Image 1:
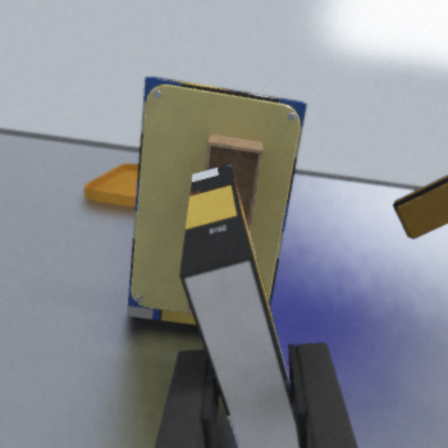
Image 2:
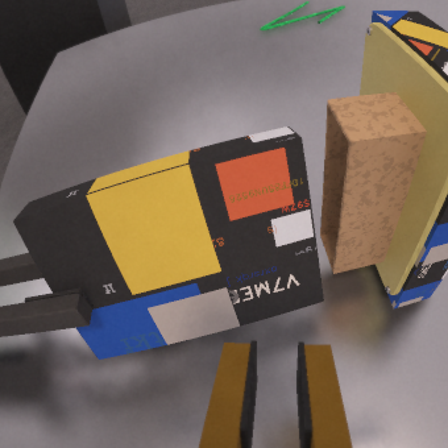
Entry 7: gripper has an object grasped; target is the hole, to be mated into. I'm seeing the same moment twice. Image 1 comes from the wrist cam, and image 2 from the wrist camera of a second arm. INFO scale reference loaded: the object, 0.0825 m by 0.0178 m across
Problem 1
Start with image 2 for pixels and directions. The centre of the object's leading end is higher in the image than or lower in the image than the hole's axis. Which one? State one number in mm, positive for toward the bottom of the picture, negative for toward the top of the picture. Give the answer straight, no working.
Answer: 7

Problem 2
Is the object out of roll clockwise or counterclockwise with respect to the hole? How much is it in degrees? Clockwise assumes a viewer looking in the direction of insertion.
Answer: counterclockwise, 23°

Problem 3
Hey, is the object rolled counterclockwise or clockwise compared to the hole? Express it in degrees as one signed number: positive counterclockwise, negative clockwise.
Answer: 23

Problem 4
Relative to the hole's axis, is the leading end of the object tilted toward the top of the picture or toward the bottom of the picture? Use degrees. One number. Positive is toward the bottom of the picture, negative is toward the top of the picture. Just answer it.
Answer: -3

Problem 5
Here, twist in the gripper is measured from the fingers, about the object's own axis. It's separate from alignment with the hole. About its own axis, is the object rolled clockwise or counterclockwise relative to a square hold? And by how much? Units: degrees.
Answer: counterclockwise, 11°

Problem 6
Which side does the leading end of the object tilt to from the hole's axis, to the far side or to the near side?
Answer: far side
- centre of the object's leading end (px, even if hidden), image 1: (235, 250)
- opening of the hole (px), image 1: (223, 236)
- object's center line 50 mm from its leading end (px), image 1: (242, 294)
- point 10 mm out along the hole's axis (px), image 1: (222, 242)
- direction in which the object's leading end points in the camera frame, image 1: [-0.11, -0.35, 0.93]
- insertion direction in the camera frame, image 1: [-0.04, -0.34, 0.94]
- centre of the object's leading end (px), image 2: (308, 221)
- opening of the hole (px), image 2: (331, 200)
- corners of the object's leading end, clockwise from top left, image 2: (289, 126), (301, 136), (323, 300), (313, 280)
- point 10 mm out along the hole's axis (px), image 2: (310, 205)
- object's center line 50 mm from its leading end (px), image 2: (198, 251)
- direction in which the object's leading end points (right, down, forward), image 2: [0.95, -0.26, 0.15]
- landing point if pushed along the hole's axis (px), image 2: (335, 215)
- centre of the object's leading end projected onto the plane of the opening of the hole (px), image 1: (236, 242)

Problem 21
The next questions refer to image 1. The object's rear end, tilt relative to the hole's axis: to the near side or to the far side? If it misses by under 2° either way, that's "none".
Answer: none

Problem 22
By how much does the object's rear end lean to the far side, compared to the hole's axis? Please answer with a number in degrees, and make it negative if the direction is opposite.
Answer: 0
